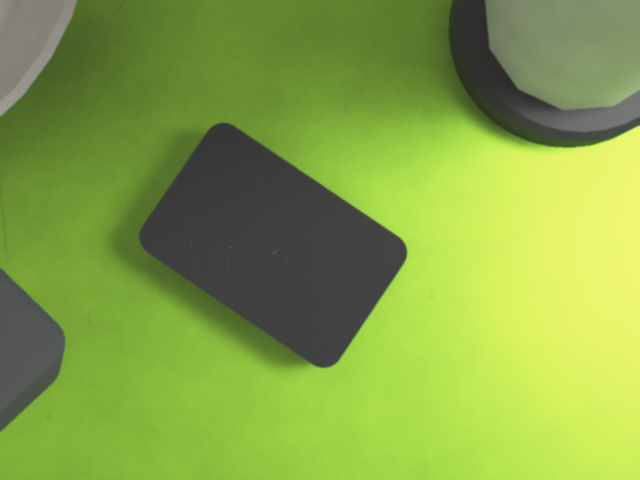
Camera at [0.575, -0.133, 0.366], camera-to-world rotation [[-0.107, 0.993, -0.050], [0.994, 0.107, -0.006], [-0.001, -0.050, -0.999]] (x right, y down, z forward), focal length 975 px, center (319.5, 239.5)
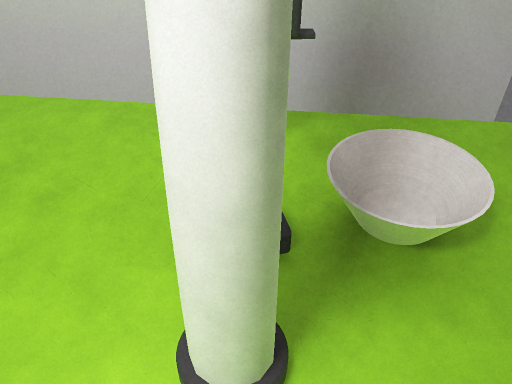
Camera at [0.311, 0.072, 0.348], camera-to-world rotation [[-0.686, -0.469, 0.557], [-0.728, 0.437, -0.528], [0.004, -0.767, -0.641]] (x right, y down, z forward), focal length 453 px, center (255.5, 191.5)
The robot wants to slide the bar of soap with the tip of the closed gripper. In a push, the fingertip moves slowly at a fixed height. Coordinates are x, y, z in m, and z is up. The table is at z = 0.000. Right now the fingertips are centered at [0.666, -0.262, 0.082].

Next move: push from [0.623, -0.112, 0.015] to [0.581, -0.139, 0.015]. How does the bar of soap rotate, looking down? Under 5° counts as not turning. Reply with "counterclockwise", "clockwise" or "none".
none
